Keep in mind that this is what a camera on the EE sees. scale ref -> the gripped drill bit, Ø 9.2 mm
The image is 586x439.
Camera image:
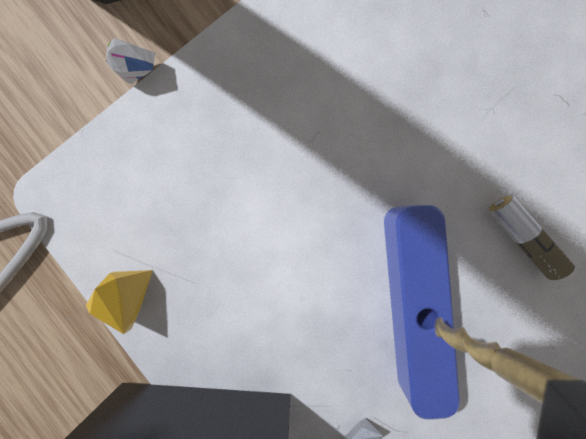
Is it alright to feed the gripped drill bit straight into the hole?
Not yet. Tilt the gripped drill bit's back end 2° right and 9° toward the bottom of the picture, pivoting on its leading end. Move the gripped drill bit 1.2 mm toward the bottom of the picture. Then slide it straight in.

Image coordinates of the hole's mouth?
x=428, y=319

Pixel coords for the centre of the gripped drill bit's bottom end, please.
x=439, y=327

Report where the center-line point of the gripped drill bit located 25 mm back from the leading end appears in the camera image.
x=464, y=340

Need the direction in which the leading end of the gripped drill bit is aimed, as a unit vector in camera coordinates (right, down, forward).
[0.07, 0.13, 0.99]

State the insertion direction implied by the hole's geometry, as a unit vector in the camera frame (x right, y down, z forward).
[0.03, -0.04, 1.00]

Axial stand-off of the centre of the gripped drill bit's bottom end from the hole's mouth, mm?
12.8 mm

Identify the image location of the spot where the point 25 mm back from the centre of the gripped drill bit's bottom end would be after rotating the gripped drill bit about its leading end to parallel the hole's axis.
x=467, y=351

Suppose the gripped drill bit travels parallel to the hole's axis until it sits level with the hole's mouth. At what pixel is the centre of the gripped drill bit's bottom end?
x=428, y=317
